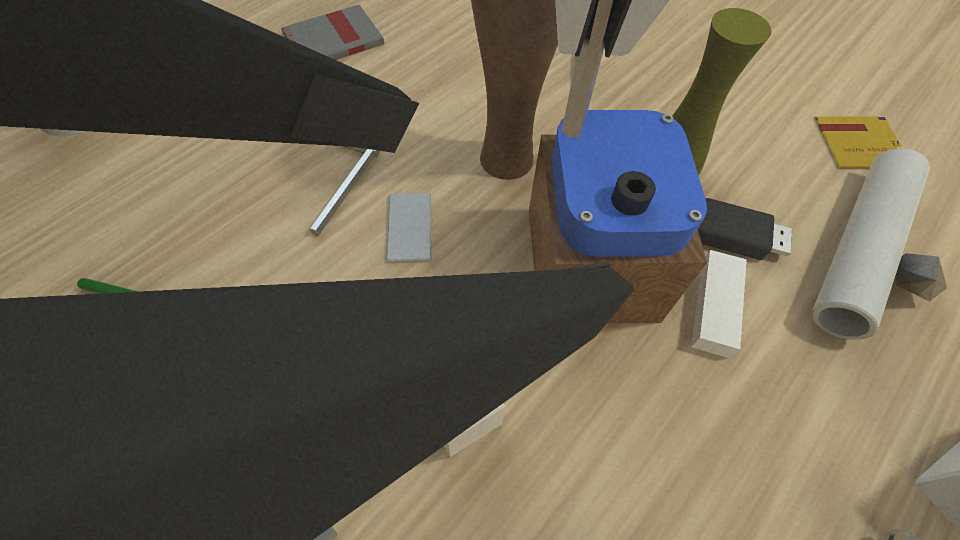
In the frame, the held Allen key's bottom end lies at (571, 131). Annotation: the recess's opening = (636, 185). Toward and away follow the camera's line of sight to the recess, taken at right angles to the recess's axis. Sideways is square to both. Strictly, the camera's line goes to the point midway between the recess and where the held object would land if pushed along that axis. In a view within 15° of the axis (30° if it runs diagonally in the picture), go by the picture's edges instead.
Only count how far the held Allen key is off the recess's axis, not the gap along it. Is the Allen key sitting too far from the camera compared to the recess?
No
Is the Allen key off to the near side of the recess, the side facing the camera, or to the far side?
near
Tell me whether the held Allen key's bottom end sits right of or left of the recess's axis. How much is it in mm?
Left, 22 mm
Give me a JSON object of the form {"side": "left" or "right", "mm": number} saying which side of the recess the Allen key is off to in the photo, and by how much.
{"side": "left", "mm": 22}
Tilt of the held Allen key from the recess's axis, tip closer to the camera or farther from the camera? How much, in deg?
Farther, 3 degrees
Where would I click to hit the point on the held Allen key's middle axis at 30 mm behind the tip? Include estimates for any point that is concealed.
(594, 33)
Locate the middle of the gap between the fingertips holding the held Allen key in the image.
(591, 44)
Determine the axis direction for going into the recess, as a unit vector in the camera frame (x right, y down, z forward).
[-0.02, 0.51, 0.86]
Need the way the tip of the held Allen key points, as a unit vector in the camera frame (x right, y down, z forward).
[-0.01, 0.46, 0.89]
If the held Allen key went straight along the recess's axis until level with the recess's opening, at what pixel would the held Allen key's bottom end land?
(556, 195)
